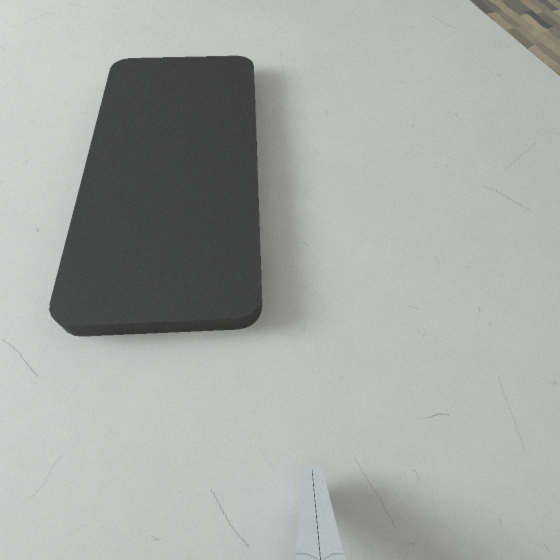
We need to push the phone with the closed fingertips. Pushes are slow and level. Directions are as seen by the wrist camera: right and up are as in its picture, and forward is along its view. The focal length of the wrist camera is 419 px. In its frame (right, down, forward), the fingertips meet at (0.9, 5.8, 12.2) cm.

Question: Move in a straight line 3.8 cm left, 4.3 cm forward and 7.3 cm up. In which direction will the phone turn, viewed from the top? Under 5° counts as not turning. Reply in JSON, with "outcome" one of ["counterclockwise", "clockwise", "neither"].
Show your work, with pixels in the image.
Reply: The push goes from (310, 479) to (205, 241).
In the image, it goes mostly up.
The center of mass is at (174, 168).
The push's line passes through the center of mass.
Pushing up, through the center of mass, slides it with almost no turn.
Answer: {"outcome": "neither"}
